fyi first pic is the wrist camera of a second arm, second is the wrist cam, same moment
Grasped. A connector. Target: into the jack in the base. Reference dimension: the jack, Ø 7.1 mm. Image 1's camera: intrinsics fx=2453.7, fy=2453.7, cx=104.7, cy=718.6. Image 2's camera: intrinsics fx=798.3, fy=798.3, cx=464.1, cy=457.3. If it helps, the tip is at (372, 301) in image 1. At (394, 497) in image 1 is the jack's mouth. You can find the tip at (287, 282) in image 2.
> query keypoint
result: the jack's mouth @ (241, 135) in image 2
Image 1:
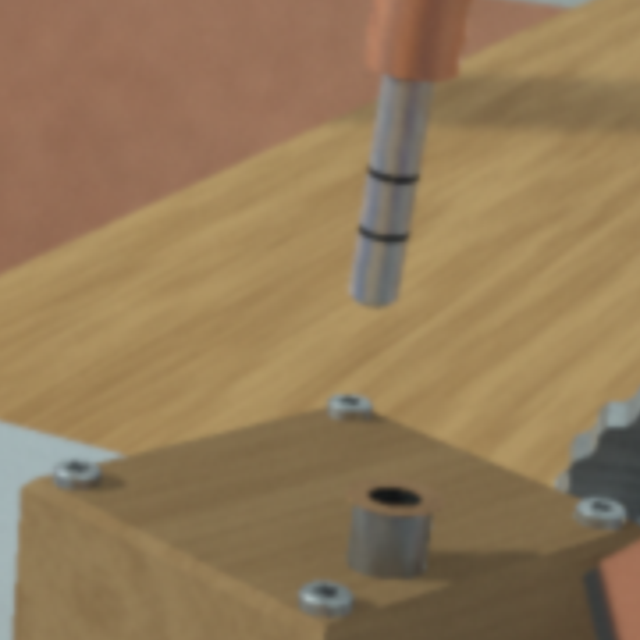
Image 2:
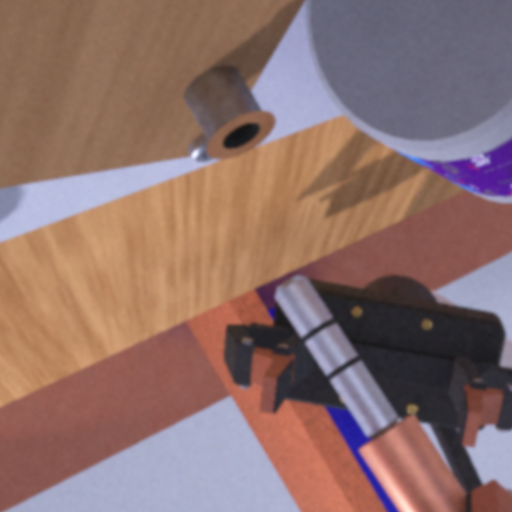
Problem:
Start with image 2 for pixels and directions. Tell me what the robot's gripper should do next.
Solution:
Tilt the connector's rear end 2.6 degrees to the left and 4.8 degrees nearer to the camera, pivoting on its tip. Shift the connector 0.006 m to the right and 0.001 m further from the camera. Then guide it straight in.
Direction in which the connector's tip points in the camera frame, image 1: [-0.10, 0.84, 0.53]
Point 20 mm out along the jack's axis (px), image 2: (302, 238)
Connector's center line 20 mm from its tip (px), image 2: (353, 383)
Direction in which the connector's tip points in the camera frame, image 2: [-0.54, -0.83, -0.12]
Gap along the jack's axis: 0.025 m
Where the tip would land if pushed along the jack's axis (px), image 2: (209, 151)
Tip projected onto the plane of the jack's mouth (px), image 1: (349, 489)

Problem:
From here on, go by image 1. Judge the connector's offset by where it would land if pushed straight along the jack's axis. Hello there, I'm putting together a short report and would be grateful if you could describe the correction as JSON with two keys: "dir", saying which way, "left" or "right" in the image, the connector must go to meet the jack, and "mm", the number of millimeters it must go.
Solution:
{"dir": "right", "mm": 6}

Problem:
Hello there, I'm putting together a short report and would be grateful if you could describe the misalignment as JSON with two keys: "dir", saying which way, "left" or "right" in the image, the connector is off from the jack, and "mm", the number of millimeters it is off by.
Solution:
{"dir": "left", "mm": 6}
